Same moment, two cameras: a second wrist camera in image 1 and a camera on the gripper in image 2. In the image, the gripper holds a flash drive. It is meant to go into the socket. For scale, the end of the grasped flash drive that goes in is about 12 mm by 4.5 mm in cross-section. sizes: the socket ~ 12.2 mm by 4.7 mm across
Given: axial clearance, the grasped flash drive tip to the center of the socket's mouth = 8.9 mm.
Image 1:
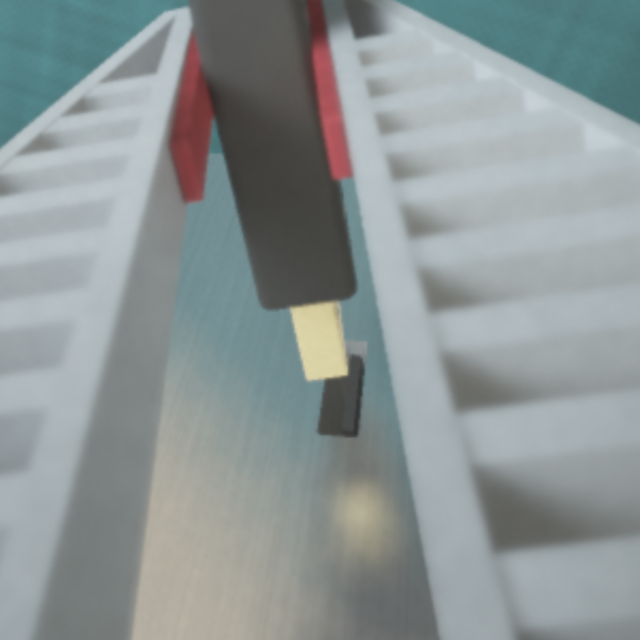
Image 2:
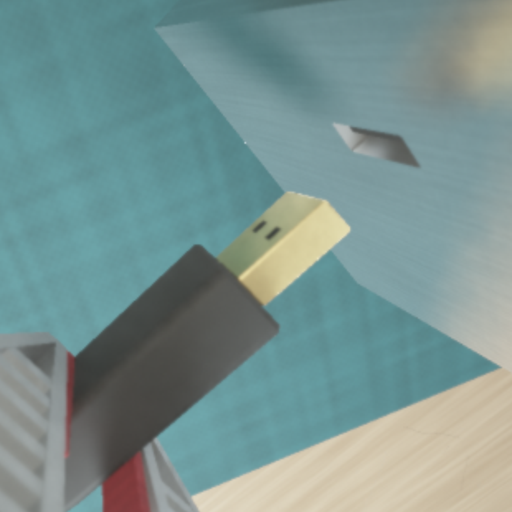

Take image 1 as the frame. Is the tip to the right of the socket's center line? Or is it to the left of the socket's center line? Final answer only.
left

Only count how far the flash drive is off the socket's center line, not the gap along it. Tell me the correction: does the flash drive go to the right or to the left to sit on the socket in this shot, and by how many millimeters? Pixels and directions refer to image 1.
To the right, 0.9 millimeters

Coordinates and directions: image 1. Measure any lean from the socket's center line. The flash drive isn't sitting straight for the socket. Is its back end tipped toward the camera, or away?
Away

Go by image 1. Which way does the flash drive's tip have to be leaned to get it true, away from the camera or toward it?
Away

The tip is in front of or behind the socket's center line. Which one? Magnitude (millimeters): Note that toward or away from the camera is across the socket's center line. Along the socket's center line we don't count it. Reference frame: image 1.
in front, 0.2 mm

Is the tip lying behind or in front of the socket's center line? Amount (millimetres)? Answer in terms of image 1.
in front, 0.2 mm

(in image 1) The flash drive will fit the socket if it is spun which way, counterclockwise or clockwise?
clockwise

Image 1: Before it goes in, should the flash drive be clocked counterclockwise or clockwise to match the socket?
clockwise

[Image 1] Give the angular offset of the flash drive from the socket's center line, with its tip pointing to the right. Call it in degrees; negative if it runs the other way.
-1
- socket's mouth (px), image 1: [343, 385]
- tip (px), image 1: [323, 333]
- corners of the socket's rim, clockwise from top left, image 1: [330, 339], [367, 341], [358, 437], [316, 434]
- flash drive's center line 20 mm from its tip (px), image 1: [292, 188]
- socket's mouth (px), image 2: [373, 144]
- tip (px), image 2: [317, 208]
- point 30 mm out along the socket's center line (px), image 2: [176, 331]
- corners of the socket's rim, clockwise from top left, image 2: [331, 122], [400, 135], [422, 168], [351, 151]
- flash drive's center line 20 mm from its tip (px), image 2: [186, 326]
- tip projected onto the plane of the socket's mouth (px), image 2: [379, 149]
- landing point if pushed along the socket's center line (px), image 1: [336, 388]
